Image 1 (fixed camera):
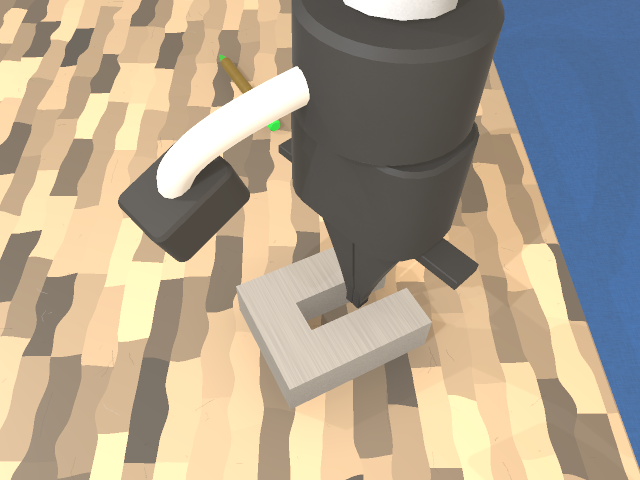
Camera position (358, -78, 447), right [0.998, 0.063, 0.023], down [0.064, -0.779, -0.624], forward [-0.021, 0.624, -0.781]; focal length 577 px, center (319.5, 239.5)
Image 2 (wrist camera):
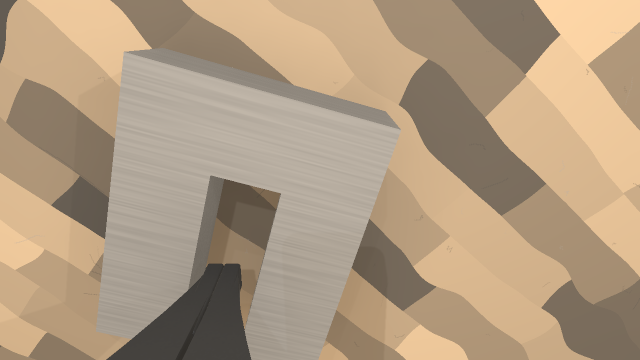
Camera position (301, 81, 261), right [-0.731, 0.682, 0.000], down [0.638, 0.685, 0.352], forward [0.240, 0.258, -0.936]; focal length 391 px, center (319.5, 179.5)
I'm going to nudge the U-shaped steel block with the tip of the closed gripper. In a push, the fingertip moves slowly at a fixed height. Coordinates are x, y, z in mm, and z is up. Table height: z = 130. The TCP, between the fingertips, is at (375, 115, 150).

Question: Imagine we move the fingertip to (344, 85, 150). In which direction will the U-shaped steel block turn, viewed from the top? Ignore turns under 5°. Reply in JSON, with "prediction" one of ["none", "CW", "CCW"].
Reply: {"prediction": "none"}
